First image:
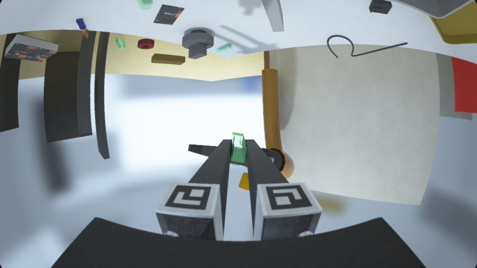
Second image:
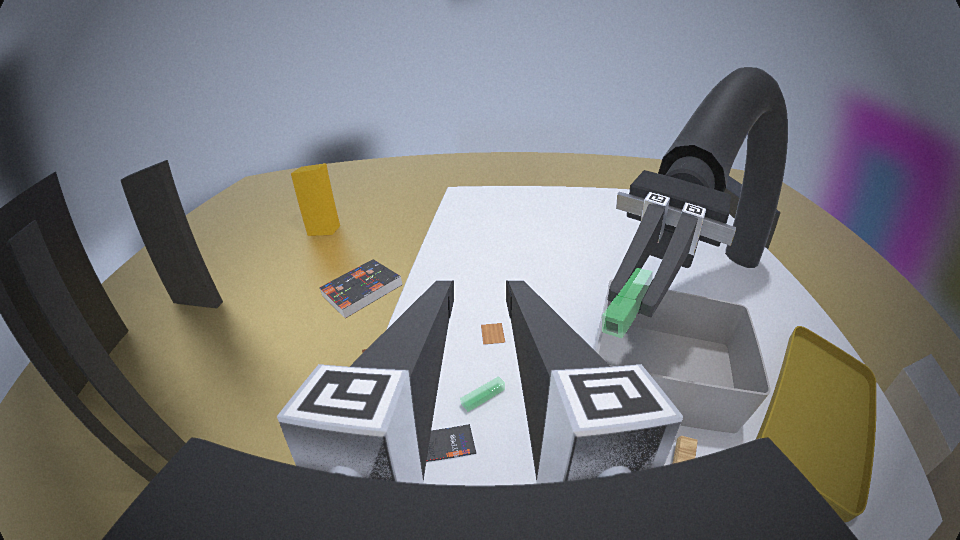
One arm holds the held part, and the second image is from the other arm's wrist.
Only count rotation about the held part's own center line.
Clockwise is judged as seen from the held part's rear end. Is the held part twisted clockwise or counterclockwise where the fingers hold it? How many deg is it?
11 deg clockwise
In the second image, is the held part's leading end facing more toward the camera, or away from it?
Toward
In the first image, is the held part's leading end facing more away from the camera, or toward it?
Away
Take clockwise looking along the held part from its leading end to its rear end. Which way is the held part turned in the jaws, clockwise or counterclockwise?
Counterclockwise
